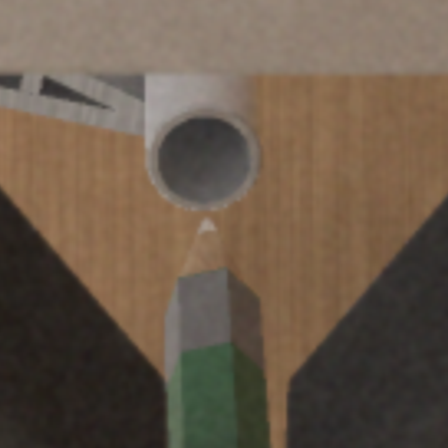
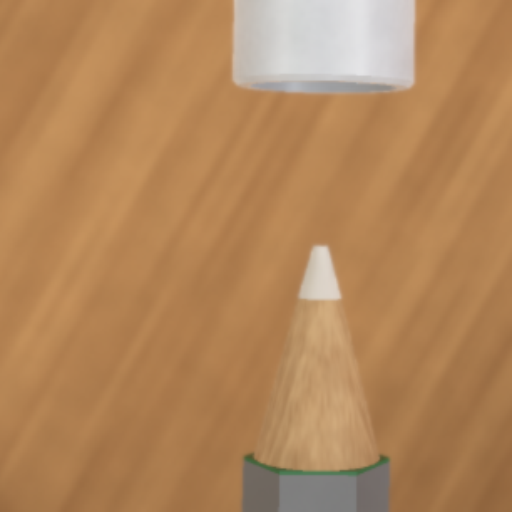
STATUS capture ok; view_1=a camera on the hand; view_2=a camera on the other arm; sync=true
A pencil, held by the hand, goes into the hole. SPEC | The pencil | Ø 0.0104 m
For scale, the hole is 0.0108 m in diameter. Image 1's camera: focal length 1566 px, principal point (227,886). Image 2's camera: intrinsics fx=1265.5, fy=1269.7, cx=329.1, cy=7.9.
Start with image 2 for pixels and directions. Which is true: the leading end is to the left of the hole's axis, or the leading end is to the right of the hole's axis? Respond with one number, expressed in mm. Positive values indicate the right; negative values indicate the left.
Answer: 0.0
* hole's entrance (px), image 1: (204,161)
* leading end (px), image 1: (207,222)
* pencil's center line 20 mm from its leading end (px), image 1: (213,341)
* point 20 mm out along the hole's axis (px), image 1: (209,271)
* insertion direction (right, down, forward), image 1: [-0.04, -0.84, 0.54]
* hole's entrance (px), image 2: (323,87)
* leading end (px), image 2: (320,245)
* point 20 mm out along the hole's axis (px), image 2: (318,368)
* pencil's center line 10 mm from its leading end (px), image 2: (317,389)
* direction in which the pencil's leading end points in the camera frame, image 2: [0.02, -0.99, 0.14]
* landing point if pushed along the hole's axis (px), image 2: (323,87)
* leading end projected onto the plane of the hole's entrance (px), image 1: (204,161)
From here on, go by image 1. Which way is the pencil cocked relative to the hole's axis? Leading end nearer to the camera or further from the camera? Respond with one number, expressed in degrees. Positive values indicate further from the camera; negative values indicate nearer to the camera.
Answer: 0
